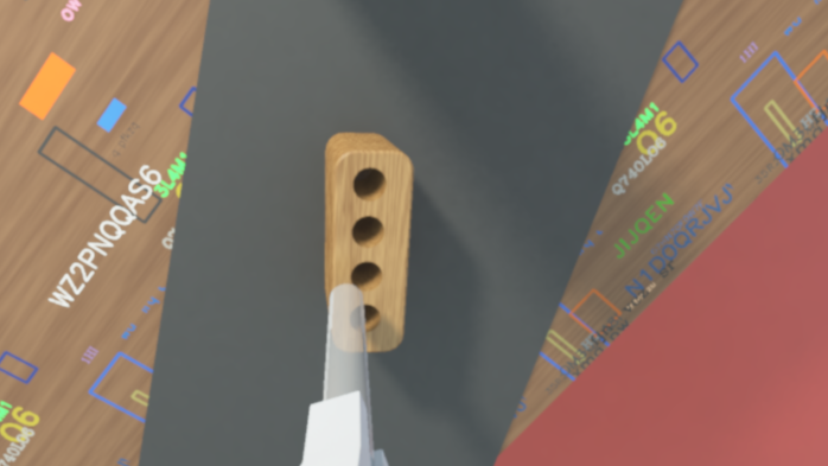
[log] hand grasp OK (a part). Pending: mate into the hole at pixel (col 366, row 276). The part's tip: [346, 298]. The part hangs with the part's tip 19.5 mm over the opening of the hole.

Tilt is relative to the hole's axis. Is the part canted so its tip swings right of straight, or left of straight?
Right
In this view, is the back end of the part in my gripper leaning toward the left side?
Yes
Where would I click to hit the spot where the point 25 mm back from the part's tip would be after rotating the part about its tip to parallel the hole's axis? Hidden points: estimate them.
[351, 320]
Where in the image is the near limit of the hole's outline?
[362, 262]
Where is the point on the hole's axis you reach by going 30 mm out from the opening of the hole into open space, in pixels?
[374, 299]
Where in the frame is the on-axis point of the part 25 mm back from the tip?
[346, 321]
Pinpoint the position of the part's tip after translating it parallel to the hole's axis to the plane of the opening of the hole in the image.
[343, 283]
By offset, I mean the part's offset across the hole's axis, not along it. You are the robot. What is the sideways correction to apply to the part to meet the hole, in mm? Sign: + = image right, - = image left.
+13 mm
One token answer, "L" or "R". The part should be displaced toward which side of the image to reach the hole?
R
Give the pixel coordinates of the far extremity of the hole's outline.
[370, 290]
